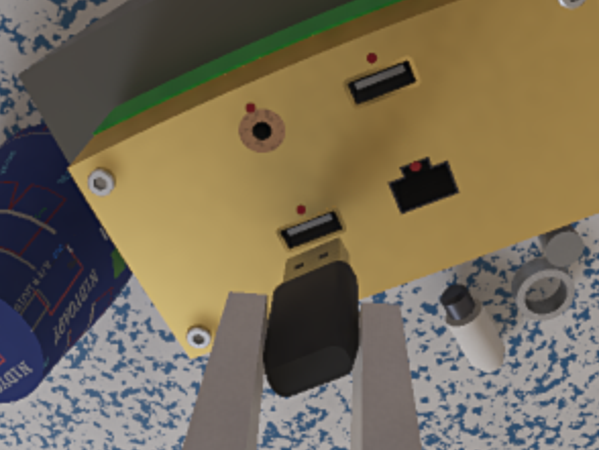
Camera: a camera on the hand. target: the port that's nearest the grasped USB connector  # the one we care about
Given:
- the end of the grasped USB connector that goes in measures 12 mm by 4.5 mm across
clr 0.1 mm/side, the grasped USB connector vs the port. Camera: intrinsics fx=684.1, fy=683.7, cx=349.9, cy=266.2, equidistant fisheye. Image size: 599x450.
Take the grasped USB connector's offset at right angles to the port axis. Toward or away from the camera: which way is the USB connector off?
Away from the camera
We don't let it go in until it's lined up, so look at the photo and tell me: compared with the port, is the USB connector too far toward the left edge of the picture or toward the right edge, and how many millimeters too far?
Toward the right edge, 1.3 mm
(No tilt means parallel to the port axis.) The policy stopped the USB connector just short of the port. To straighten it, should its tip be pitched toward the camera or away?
Its tip should be pitched toward the camera.
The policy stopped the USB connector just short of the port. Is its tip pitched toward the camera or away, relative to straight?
Its tip is pitched away from the camera.
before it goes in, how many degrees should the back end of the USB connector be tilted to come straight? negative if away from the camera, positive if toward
-3°
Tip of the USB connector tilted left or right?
Right
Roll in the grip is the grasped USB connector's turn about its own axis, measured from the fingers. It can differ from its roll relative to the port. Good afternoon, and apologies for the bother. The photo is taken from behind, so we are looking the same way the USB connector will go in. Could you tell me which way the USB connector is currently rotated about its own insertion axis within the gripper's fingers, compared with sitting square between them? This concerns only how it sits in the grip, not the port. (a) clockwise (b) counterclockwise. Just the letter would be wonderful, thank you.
b
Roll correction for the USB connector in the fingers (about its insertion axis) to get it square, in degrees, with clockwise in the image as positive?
31°
